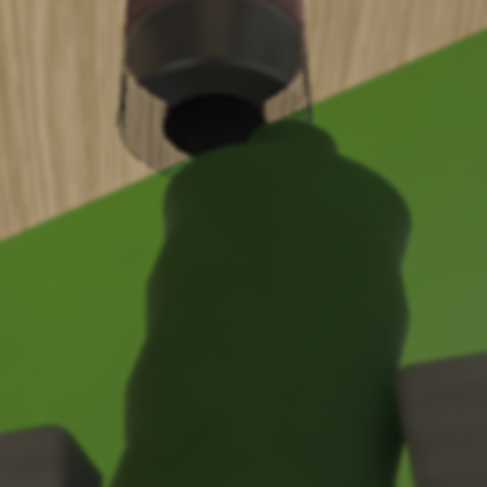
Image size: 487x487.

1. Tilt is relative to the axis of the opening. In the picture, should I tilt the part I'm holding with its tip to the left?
Yes
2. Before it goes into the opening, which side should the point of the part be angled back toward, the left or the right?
It should be angled back toward the left.
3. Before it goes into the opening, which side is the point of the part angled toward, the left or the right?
It's angled toward the right.
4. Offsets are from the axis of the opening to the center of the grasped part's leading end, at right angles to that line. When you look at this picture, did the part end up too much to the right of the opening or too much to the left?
right
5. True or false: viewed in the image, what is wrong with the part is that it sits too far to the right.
True
